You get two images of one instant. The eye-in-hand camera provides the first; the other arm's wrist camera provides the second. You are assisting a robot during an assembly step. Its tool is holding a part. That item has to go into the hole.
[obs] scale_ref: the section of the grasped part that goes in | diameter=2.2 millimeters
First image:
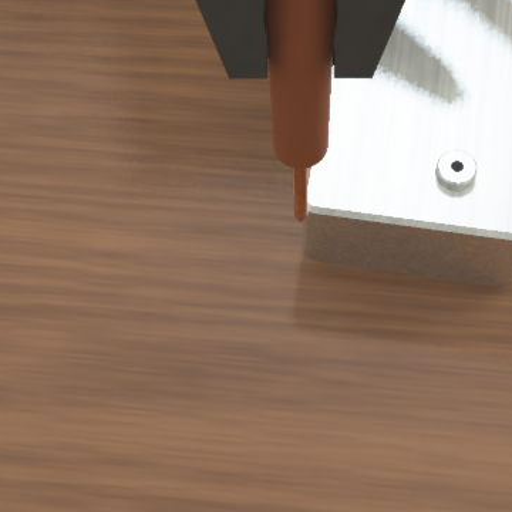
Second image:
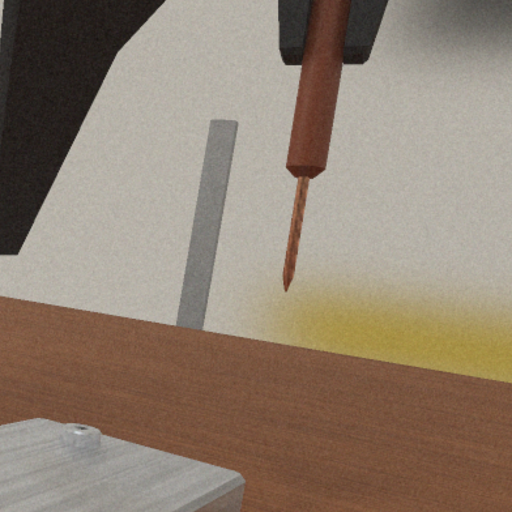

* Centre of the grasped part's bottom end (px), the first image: [300, 221]
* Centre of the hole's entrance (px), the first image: [457, 166]
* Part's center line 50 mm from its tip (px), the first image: [300, 35]
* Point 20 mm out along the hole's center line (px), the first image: [470, 111]
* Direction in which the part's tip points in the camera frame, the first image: [0.00, 0.45, 0.89]
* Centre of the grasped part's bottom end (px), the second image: [285, 292]
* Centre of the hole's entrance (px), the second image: [81, 428]
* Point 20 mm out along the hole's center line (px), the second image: [97, 327]
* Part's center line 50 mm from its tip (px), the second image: [325, 41]
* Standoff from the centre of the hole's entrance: 31 mm
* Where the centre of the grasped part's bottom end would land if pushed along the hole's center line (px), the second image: [258, 440]
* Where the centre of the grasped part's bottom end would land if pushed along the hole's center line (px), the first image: [304, 296]
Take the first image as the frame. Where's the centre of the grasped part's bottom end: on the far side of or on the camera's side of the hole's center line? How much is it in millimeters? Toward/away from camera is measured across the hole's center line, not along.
Camera's side, 31 mm
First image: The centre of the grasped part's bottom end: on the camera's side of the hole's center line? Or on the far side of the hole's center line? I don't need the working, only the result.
Camera's side
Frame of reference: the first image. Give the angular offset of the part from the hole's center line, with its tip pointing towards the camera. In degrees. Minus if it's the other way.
-1
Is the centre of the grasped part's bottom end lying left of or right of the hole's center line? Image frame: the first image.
Left
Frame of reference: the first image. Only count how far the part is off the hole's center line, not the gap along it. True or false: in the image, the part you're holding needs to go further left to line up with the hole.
False
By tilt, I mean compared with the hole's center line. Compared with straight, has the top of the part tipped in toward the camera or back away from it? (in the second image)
It has tipped 2 degrees back away from the camera.
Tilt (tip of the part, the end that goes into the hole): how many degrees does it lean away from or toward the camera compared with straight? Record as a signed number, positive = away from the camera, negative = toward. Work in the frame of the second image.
-2°
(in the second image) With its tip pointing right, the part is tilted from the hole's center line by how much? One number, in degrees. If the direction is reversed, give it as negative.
+1
